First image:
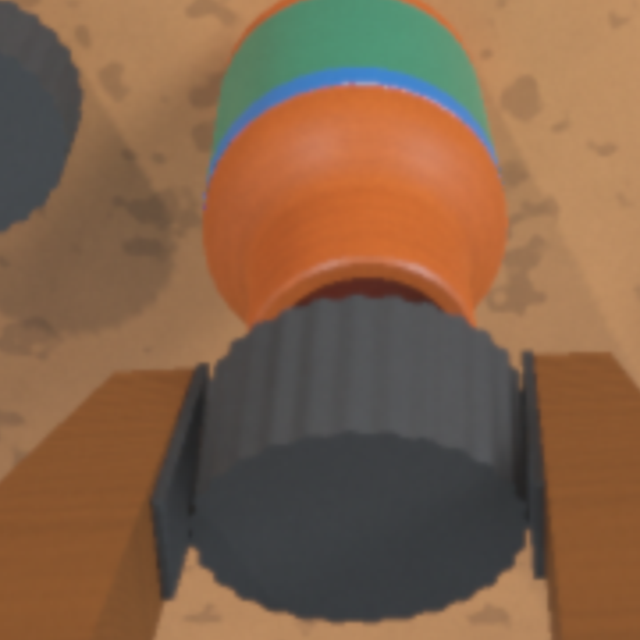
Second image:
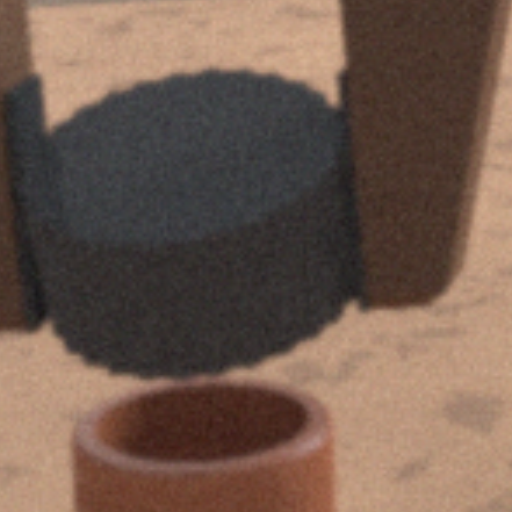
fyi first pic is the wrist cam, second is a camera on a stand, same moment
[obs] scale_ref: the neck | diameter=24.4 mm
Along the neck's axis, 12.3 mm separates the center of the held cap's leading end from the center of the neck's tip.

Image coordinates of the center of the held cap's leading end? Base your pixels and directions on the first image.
(367, 400)

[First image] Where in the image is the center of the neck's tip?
(363, 358)

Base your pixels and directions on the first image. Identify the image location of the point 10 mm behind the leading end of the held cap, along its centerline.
(363, 488)

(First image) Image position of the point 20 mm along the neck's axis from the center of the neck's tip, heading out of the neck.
(369, 483)

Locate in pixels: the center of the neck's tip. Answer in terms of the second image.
(203, 422)

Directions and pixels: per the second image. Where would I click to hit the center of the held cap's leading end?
(209, 286)

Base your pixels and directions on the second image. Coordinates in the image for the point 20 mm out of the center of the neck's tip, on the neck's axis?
(196, 221)

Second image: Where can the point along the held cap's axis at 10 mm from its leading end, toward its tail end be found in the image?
(192, 198)

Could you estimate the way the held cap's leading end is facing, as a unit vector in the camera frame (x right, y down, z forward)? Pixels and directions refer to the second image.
[0.07, 0.88, 0.47]

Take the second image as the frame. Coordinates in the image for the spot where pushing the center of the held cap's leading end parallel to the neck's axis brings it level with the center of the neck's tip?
(213, 408)

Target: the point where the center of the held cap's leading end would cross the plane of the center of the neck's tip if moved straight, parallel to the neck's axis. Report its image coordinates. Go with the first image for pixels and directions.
(364, 329)

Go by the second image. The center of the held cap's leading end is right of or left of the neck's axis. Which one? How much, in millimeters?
right, 1.0 mm

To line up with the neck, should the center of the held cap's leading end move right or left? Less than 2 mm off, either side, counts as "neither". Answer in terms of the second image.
neither

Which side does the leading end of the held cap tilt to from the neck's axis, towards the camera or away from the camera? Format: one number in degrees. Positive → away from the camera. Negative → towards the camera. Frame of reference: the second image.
13.7

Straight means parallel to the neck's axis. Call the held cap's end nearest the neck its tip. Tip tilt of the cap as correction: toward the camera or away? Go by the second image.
As correction, the tip should be tilted 13.7° toward the camera.

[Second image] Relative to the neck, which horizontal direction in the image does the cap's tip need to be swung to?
Left

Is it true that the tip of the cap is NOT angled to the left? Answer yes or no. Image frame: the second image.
yes

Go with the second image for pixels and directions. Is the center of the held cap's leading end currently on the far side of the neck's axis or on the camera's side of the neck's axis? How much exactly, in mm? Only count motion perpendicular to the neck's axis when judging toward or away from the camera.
far side, 3.5 mm

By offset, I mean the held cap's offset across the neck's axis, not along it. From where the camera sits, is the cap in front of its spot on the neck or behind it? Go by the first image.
in front
